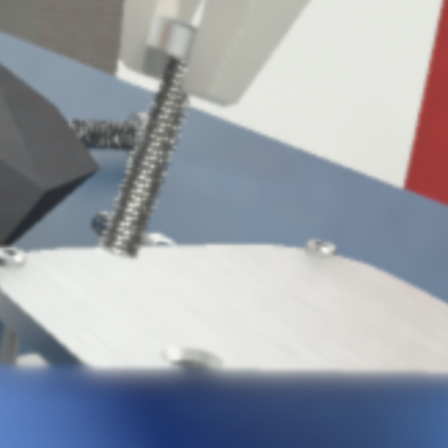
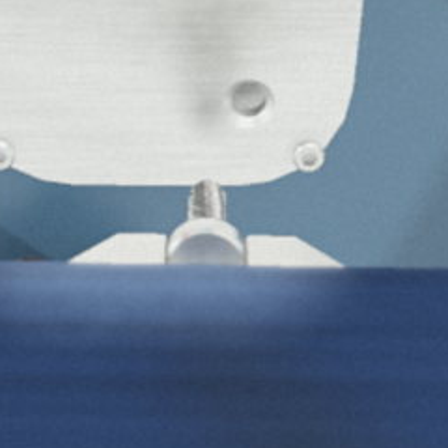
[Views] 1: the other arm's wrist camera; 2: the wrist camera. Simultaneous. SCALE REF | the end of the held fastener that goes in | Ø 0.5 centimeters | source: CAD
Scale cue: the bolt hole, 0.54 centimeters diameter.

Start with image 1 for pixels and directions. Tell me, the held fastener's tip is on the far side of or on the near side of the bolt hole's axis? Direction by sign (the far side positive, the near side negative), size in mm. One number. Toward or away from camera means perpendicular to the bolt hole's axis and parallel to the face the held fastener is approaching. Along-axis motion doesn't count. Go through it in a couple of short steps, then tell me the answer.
Image 1: leading end at (118, 252), bolt hole at (191, 358)
Image 2: leading end at (207, 195), bolt hole at (249, 104)
Let g be the gap along the axis, d the offset away from image 1's camera, and s the offset to the right in image 1
s ≈ -10.4 mm
In image 1 it looks 11.0 mm out along the axis: 0.94 g + 0.35 d + 0.01 s = 11.0
In image 2 it looks -6.8 mm across the axis (right is positive): -0.8 d + 0.6 s = -6.8
Solving: g = 11.6 mm, d = 0.7 mm
So: 0.7

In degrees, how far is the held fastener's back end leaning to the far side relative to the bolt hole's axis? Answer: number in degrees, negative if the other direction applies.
7

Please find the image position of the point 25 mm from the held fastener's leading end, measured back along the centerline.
(191, 43)

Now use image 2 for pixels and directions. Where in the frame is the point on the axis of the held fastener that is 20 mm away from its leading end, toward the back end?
(206, 246)

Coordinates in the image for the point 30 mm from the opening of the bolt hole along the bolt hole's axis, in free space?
(257, 215)

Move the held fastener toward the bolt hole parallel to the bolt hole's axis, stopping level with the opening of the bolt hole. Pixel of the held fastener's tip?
(207, 155)

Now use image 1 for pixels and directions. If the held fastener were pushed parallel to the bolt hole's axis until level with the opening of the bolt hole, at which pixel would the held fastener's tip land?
(106, 344)

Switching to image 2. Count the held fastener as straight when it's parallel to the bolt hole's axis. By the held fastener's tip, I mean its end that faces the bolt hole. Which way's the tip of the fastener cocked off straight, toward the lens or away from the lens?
Away

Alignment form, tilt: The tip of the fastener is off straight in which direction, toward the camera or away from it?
The tip is off straight by 14° away from the camera.

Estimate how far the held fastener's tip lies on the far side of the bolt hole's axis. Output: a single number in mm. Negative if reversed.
8.2

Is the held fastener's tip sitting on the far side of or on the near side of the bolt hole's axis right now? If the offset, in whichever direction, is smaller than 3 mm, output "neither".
far side
